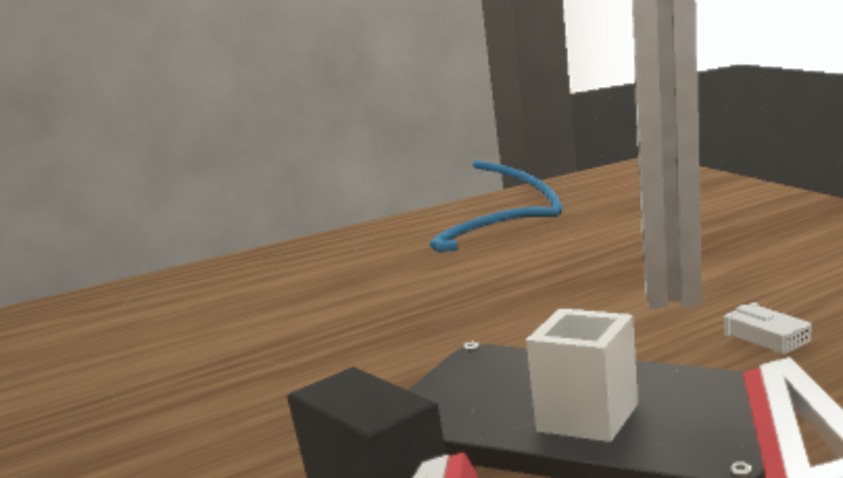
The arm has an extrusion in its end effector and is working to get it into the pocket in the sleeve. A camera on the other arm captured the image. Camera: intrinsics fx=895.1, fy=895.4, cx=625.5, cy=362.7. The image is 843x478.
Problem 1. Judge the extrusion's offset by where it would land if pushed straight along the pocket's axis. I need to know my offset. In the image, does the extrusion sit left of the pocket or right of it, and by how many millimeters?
Right of it, 27 mm
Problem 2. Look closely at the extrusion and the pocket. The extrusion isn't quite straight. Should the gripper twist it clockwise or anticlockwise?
clockwise
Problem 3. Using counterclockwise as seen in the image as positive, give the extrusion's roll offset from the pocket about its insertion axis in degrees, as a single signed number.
22
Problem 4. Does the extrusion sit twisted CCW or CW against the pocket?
It sits twisted 22° CCW.
